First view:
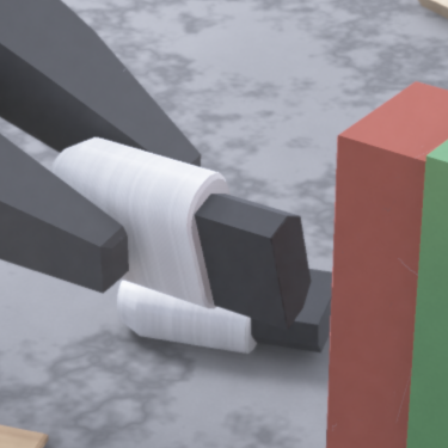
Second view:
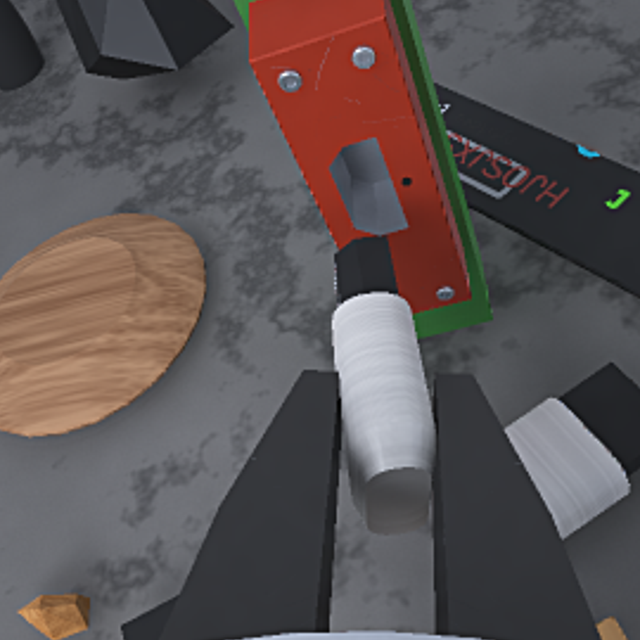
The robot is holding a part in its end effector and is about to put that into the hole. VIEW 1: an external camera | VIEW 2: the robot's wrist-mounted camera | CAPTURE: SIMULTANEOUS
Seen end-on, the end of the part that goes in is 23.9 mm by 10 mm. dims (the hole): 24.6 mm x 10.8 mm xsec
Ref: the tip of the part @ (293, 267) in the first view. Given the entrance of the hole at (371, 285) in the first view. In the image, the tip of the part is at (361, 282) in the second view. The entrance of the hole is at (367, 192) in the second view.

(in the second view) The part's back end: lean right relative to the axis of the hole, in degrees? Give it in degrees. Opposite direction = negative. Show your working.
Leading end at (361, 282)
30 mm back along its center line: (381, 406)
If it were straight, that would be at (372, 409)
The difference has a component of 9.4 px right
At about 5.67 px/mm, that's 9.4 / 5.67 = 1.7 mm
Its back end leans asin(1.7 / 30) = 3° that way, so its leading end points left
Final answer: 3
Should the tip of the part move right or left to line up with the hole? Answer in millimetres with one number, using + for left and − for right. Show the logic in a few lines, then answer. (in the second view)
Leading end at (361, 282), hole at (367, 192)
Gap along the axis ≈ 18.8 mm
Pushed straight in, it lands at (354, 214)
Its miss has a component of 15.0 px left
Scale that way ≈ 4.9 px/mm
Offset = 15.0 / 4.9 = 3.1 mm
Final answer: -3.1
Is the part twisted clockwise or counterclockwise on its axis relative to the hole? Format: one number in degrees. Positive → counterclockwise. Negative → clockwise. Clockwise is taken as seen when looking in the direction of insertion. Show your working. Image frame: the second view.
Across its leading end, its midline runs from (335, 285) to (386, 279)
Matched to the hole, that would run from (336, 290) to (385, 274)
So it's rolled about 17° clockwise
Final answer: -17
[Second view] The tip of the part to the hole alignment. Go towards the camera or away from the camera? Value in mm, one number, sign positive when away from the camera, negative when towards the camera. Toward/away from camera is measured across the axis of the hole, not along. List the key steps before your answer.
The second view: leading end at (361, 282), hole at (367, 192)
The first view: leading end at (293, 267), hole at (371, 285)
Let g be the gap along the axis, d the offset away from the second view's camera, and s the offset to the right in the second view
s ≈ -3.1 mm
In the second view it looks 16.7 mm out along the axis: 0.67 g + 0.74 d + 0.01 s = 16.7
In the first view it looks 14.5 mm out along the axis: 0.91 g - 0.31 d + 0.28 s = 14.5
Solving: g = 18.8 mm, d = 5.6 mm
Final answer: -5.6
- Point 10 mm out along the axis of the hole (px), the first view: (322, 268)
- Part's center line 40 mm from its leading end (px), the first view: (112, 210)
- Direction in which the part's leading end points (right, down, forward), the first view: [0.85, 0.28, -0.44]
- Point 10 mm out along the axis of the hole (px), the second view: (371, 227)
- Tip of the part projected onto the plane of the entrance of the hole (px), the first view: (382, 298)
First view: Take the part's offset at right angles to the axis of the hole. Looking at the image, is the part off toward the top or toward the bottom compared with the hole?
It's off toward the bottom of the image.
